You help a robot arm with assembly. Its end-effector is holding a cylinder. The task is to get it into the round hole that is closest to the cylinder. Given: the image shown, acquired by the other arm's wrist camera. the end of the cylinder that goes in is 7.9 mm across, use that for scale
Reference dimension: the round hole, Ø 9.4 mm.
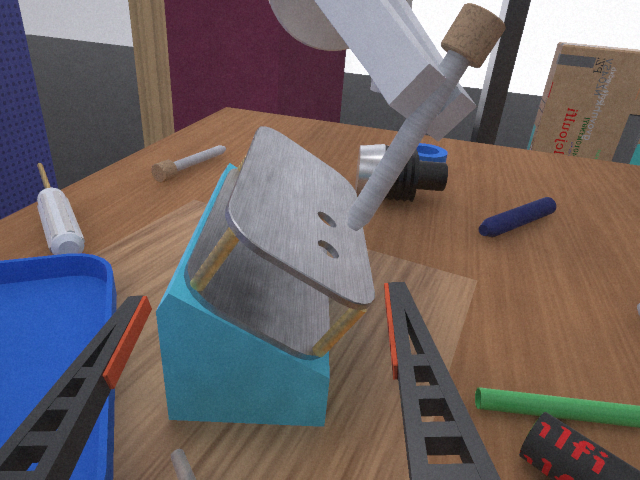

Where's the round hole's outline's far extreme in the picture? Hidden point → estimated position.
(331,245)

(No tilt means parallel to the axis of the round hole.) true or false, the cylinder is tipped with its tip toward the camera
true

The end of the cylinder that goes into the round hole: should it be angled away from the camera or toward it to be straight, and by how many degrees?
Away from the camera, 5.9°

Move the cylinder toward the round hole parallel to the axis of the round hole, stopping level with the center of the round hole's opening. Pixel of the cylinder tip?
(332,250)

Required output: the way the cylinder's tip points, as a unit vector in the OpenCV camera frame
[-0.50, 0.82, 0.29]

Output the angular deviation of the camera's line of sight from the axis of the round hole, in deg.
66.8°

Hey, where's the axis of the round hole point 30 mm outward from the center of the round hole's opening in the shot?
(381,185)

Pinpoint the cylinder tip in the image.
(352,227)

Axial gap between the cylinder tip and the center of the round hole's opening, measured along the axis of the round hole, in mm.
12 mm

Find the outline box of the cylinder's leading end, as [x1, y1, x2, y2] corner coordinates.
[347, 224, 357, 231]

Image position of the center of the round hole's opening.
(328,249)

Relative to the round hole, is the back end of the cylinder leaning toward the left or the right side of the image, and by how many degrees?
Toward the left side, 8.0 degrees

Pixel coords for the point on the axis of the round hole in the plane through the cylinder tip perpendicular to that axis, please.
(348,225)

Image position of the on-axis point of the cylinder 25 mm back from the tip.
(390,166)

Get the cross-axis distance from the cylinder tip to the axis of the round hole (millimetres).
2 mm
